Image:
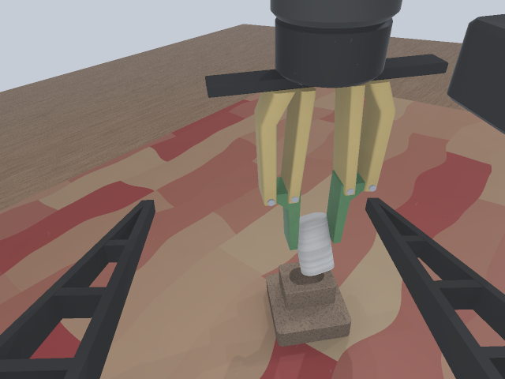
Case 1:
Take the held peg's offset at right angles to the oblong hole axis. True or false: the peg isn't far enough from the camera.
False

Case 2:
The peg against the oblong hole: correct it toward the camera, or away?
toward the camera

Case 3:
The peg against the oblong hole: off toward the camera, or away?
away

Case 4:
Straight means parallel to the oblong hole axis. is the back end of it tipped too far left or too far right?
left

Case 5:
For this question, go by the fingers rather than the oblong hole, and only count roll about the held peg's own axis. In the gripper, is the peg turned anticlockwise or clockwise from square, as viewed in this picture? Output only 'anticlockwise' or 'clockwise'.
anticlockwise

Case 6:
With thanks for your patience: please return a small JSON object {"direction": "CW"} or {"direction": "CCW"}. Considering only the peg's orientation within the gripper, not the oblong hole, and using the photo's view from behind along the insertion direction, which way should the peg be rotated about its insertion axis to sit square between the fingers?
{"direction": "CW"}

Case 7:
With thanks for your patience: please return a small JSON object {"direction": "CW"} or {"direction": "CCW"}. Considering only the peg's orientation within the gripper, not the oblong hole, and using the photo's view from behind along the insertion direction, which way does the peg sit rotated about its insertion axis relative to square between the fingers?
{"direction": "CCW"}

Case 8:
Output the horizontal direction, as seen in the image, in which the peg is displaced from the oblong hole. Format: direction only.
right

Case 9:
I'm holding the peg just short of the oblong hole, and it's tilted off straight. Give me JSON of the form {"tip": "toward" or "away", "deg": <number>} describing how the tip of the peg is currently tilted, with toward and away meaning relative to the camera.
{"tip": "toward", "deg": 19}

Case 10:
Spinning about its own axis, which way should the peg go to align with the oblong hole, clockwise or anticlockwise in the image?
It should go clockwise.

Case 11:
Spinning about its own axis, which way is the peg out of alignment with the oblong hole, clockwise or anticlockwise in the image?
It's out anticlockwise.
